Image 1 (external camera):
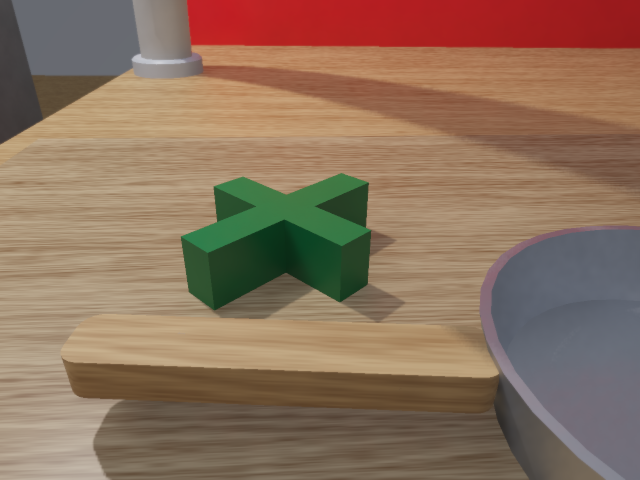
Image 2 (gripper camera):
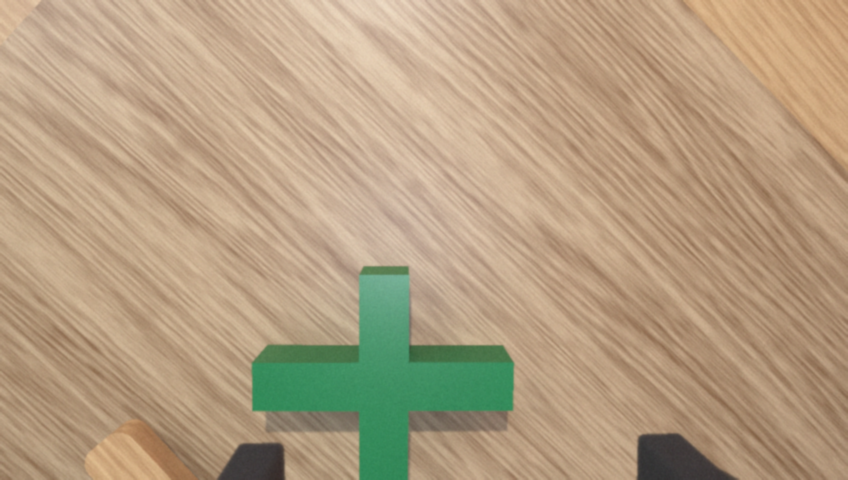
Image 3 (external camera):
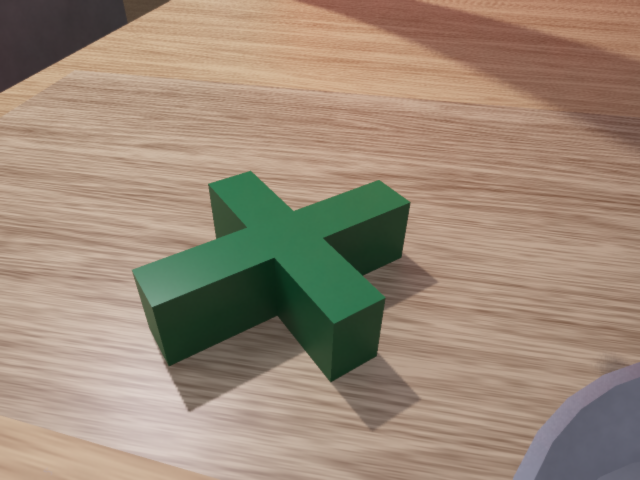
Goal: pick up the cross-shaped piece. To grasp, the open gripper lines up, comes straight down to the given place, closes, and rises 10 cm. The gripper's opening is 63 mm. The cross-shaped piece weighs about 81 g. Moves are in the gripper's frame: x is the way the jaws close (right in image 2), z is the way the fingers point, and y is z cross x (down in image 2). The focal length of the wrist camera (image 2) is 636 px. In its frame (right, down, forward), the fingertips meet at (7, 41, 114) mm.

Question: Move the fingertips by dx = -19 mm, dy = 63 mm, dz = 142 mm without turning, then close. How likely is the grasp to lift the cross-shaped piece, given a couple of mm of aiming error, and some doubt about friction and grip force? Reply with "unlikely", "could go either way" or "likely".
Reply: likely

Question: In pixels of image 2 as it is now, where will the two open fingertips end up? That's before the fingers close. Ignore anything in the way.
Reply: (307, 468) and (462, 464)
